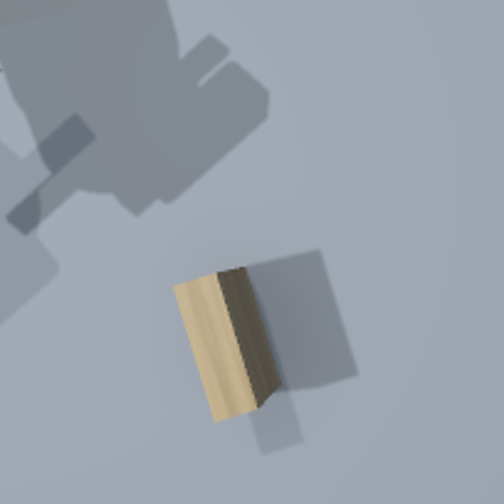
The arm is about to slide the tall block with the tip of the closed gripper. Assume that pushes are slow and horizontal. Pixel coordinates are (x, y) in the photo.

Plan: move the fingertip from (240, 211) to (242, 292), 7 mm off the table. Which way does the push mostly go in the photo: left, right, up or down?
down

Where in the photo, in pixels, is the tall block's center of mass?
(231, 338)

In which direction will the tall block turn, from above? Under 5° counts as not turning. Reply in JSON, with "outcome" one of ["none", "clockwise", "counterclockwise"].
{"outcome": "none"}
